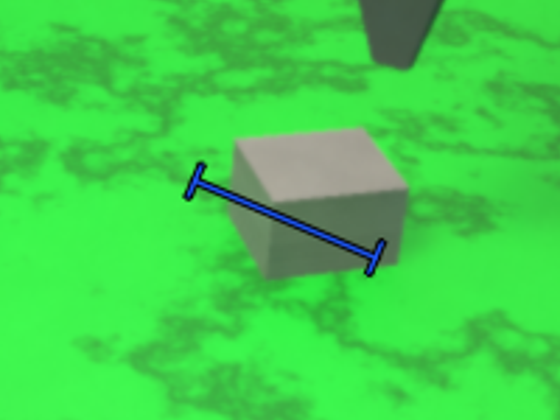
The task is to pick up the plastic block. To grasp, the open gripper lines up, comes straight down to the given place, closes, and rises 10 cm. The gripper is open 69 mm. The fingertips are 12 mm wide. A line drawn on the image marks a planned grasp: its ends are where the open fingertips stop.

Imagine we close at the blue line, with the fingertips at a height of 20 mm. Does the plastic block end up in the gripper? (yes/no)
no
